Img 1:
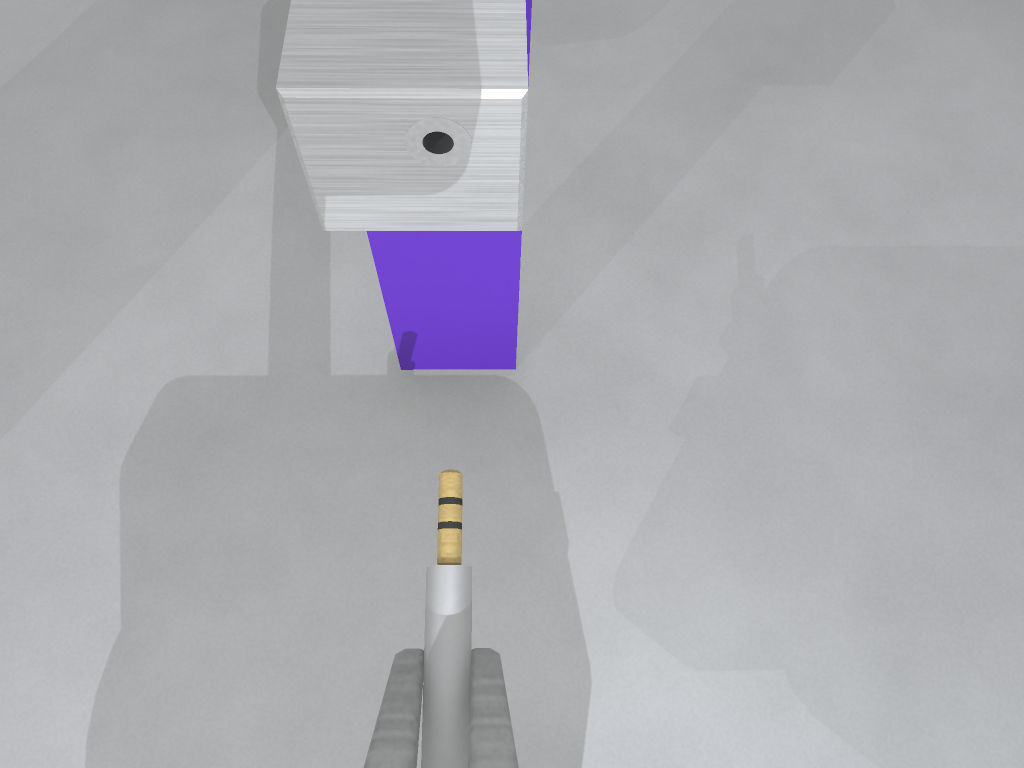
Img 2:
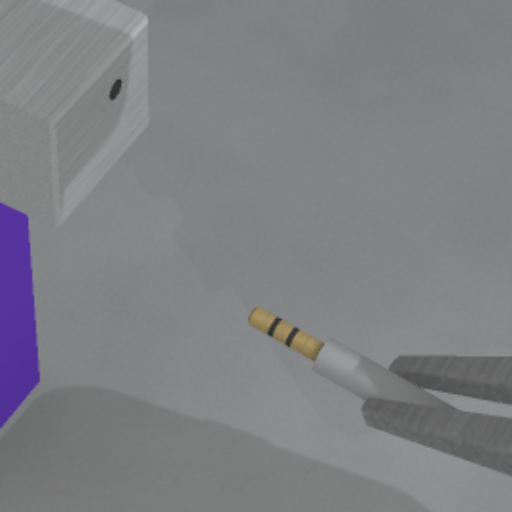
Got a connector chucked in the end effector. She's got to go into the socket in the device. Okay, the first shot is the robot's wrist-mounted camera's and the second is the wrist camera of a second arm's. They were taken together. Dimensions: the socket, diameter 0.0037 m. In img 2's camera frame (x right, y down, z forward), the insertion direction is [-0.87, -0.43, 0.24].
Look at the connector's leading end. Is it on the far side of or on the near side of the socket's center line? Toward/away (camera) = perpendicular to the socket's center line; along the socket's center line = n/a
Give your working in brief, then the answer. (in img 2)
Img 2: tip at (251, 314), socket at (115, 89)
Img 1: tip at (450, 471), socket at (438, 142)
Let g be the gap along the axis, d the offset away from img 2's camera, and s the offset downward in img 2
s ≈ 23.6 mm
In img 2 it looks 36.5 mm out along the axis: 0.92 g + 0.38 d - 0.01 s = 36.5
In img 1 it looks 3.9 mm across the axis (right is positive): 0.68 d - 0.74 s = 3.9
Solving: g = 27.0 mm, d = 31.4 mm
Answer: far side

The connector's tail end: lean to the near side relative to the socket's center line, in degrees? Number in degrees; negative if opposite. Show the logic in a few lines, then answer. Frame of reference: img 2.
If it were straight, the connector would be seen about 73° from end-on
It's seen about 79° from end-on
Its tail end leans 79 - 73 = 6° to the far side, so its tip points to the near side
Answer: -6

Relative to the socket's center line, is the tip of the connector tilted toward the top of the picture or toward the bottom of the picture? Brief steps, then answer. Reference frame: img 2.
Tip at (251, 314)
30 mm back along its center line: (403, 400)
If it were straight, that would be at (406, 389)
The difference has a component of 11.6 px toward the bottom of the picture
At about 5.95 px/mm, that's 11.6 / 5.95 = 1.9 mm
Its tail end leans asin(1.9 / 30) = 4° that way, so its tip points toward the top of the picture
Answer: up
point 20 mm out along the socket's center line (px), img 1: (432, 284)
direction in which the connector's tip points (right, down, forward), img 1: [-0.01, -0.94, 0.34]
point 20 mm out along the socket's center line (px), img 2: (223, 140)
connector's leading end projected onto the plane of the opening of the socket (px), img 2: (118, 249)
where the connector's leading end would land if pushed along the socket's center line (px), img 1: (454, 317)

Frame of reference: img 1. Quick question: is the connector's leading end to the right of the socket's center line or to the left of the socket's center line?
right

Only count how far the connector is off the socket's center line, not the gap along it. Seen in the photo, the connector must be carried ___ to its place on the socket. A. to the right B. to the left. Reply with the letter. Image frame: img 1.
B

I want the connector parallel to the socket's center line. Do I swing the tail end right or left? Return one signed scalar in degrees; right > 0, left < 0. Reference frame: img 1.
-1
